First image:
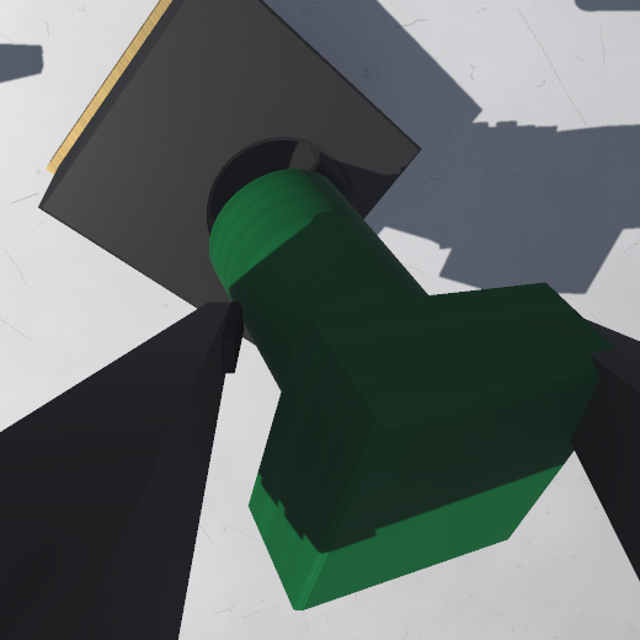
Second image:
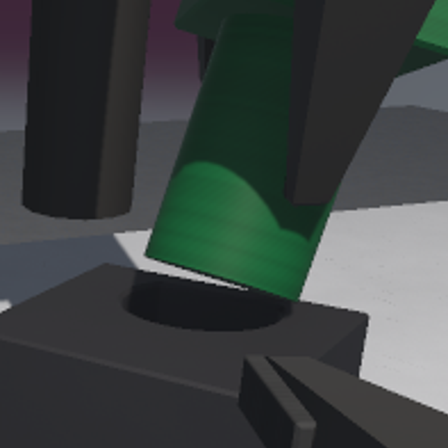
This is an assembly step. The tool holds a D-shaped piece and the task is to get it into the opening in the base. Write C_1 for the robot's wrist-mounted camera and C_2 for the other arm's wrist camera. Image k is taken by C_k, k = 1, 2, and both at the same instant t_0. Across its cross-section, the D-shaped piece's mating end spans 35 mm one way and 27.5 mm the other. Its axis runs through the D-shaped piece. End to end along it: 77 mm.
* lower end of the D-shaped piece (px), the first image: [279, 235]
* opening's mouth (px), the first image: [282, 214]
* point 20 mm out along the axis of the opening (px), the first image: [300, 240]
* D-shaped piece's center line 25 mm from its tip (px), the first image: [324, 300]
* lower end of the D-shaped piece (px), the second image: [219, 279]
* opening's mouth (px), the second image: [200, 304]
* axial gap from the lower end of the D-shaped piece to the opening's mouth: 6.5 mm
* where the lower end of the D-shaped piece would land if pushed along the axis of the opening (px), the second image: [216, 307]
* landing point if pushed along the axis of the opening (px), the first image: [274, 226]
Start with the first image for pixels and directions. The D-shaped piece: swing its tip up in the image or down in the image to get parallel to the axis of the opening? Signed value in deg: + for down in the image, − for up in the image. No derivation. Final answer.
17
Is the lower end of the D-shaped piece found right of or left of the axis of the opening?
left
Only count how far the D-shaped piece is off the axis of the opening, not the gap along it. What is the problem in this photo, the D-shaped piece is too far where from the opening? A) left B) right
A
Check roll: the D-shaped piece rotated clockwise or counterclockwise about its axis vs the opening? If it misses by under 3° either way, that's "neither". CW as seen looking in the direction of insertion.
counterclockwise
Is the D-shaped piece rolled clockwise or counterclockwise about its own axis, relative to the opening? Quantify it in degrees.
32° counterclockwise
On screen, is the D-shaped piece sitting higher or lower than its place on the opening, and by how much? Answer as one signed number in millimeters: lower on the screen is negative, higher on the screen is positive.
-3.0 mm
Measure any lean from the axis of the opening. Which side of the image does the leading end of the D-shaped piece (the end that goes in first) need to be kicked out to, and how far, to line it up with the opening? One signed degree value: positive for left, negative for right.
-12°
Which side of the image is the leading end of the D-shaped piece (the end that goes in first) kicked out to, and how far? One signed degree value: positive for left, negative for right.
12°
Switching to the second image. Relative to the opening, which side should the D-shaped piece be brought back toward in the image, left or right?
Left
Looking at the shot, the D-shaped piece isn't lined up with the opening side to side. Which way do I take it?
Left
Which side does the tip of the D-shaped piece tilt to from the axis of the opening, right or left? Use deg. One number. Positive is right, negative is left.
-12
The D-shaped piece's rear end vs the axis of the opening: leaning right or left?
right
